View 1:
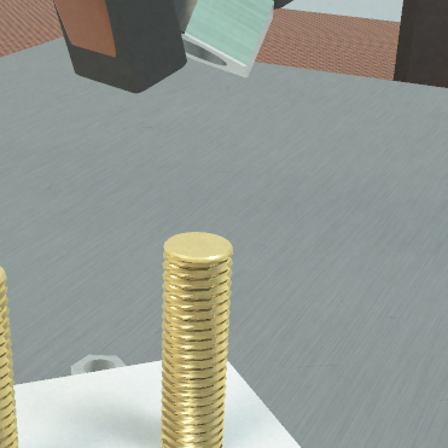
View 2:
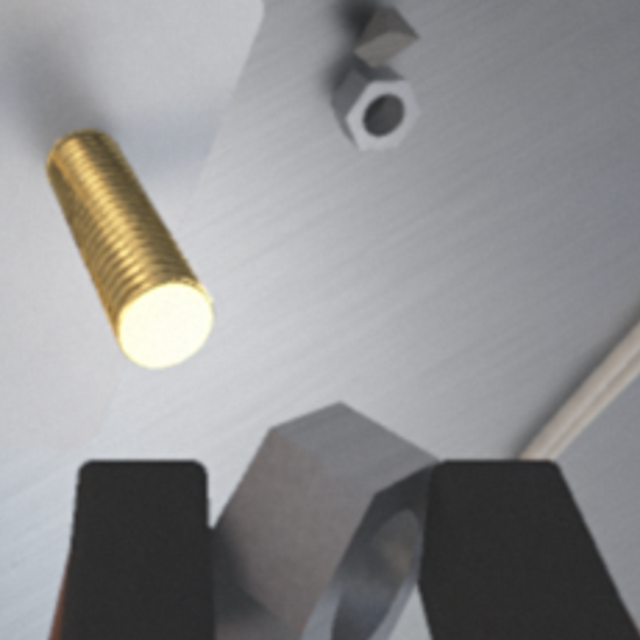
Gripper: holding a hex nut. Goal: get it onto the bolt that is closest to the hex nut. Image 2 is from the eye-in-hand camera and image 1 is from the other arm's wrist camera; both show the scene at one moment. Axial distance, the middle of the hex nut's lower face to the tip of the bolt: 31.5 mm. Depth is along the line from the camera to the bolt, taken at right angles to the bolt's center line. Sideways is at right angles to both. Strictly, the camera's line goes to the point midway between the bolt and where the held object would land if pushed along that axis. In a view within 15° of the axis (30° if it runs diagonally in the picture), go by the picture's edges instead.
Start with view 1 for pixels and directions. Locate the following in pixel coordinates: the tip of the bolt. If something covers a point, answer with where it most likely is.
(198, 244)
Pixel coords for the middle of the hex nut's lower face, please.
(189, 48)
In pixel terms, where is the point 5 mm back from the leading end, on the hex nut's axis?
(202, 17)
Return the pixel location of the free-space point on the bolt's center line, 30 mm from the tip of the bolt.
(204, 62)
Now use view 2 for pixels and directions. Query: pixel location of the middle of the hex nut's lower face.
(274, 514)
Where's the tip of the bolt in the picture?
(166, 326)
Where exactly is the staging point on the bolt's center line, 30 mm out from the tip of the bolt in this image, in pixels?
(268, 527)
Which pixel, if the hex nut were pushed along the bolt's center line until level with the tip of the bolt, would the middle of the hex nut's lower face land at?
(164, 303)
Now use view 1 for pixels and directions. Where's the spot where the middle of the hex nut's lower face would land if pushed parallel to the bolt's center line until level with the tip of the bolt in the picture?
(184, 238)
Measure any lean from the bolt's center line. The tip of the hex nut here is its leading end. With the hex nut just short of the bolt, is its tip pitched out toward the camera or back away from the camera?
Out toward the camera
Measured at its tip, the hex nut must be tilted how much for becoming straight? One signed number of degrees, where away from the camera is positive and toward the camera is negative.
+20°
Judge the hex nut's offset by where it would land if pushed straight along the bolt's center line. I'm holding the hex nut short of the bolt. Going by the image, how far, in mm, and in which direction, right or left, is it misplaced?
2 mm, left
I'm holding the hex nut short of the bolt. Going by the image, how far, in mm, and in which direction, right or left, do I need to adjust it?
2 mm, right
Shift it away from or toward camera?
Toward
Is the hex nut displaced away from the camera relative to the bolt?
Yes
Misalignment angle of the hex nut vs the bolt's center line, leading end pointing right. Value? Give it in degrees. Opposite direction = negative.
-21
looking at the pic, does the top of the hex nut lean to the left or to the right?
right
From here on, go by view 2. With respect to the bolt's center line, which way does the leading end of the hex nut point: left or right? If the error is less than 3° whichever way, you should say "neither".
left
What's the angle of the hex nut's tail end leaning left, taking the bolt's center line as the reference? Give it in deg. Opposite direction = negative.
-26
